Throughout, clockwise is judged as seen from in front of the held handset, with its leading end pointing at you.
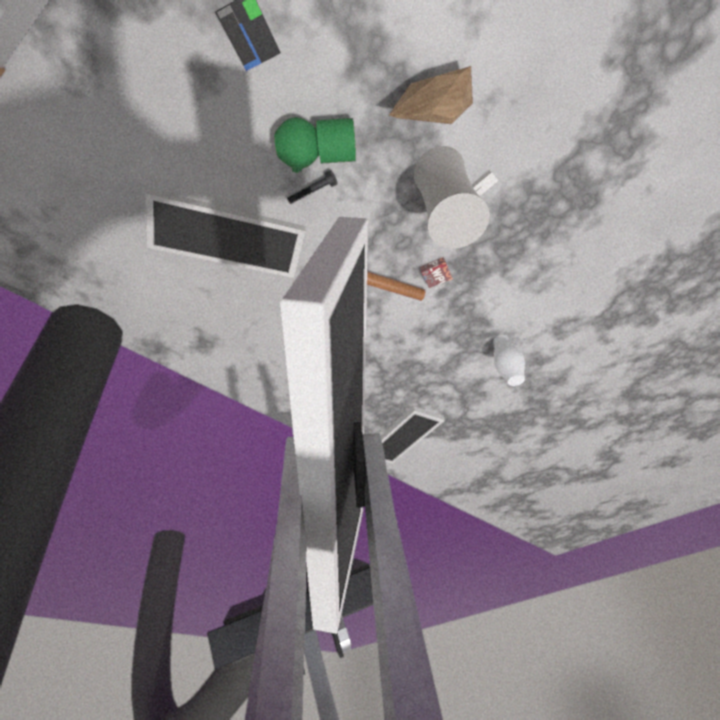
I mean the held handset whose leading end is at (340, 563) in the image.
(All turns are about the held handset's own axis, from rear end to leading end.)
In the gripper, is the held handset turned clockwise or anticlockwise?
anticlockwise
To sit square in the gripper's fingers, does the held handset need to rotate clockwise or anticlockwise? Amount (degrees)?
clockwise, 14°
